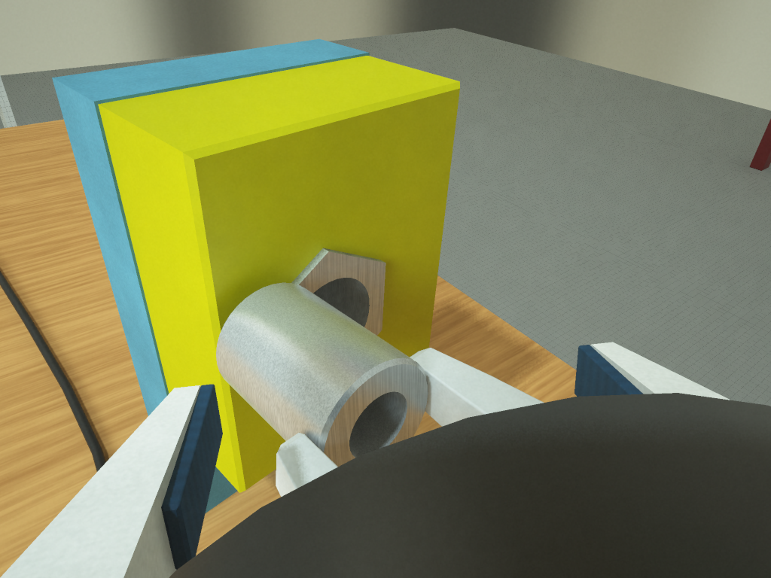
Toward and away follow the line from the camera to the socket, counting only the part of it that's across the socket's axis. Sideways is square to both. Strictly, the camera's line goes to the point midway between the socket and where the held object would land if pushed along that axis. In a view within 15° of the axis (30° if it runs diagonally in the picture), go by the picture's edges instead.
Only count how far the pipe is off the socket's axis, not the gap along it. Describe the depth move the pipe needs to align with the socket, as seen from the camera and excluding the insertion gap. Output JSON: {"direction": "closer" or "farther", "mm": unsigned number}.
{"direction": "farther", "mm": 25.4}
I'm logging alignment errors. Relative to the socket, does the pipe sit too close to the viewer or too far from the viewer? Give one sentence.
It sits too close to the viewer.
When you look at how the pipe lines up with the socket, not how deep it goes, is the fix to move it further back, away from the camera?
Yes
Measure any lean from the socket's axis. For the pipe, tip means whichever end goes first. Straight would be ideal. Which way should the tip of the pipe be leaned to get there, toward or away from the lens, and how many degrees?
Toward the lens, 6°
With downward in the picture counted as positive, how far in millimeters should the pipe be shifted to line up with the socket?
-13.2 mm
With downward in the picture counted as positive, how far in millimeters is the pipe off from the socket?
+13.2 mm
